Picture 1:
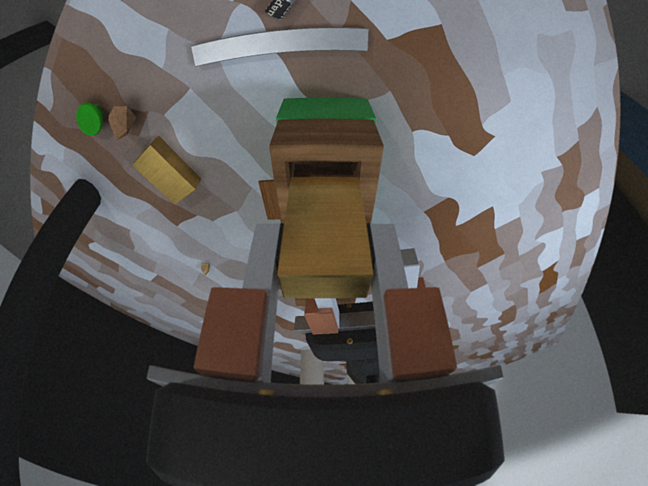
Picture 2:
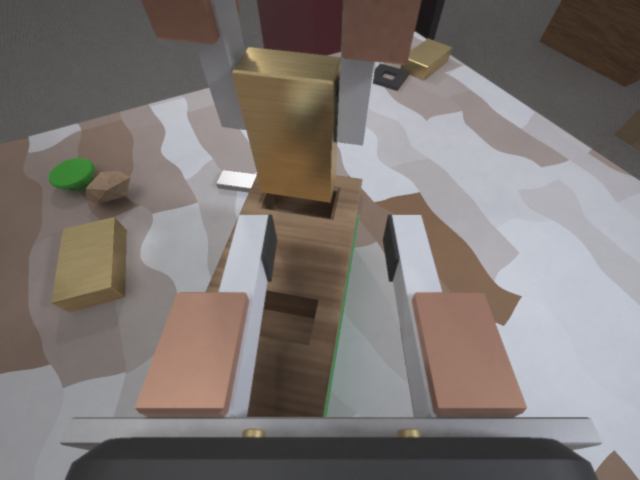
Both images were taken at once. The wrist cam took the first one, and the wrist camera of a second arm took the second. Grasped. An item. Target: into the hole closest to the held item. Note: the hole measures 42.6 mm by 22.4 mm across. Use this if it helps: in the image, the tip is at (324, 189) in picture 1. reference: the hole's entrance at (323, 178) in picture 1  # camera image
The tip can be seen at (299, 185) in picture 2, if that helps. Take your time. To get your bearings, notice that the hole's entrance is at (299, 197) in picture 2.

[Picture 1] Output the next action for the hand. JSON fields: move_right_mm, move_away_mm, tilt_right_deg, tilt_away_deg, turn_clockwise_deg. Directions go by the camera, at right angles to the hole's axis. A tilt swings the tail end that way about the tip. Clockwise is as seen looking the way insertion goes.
{"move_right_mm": -1.1, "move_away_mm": -0.4, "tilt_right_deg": 0, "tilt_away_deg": 0, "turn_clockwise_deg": 0}
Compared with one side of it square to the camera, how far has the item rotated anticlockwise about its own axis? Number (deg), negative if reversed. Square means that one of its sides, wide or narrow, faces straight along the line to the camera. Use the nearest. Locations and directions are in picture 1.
0
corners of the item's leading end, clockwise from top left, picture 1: (292, 177), (357, 177), (354, 200), (294, 200)
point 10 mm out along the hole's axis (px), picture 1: (323, 187)
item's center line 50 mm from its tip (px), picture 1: (325, 254)
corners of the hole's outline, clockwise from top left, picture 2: (270, 179), (337, 188), (330, 217), (260, 206)
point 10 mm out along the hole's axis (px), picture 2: (298, 185)
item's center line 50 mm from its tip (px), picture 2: (292, 106)
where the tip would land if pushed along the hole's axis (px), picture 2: (300, 198)
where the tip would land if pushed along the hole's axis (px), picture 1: (324, 178)
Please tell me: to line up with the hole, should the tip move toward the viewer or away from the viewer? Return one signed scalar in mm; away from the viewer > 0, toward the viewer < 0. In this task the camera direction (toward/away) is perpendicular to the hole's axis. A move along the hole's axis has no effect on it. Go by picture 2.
1
